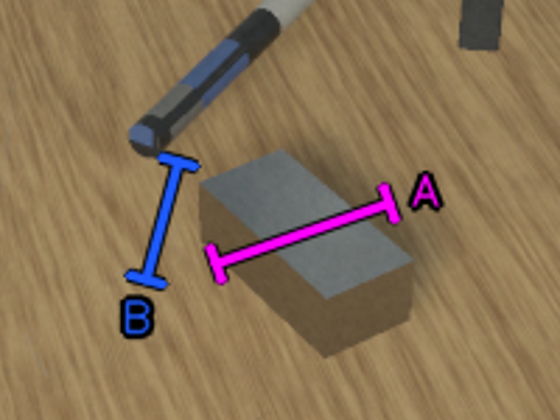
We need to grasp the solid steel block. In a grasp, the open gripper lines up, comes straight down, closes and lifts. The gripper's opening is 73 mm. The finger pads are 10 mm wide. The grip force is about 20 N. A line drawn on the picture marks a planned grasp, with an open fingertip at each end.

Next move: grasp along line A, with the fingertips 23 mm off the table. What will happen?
It's held firmly, and lifts cleanly.
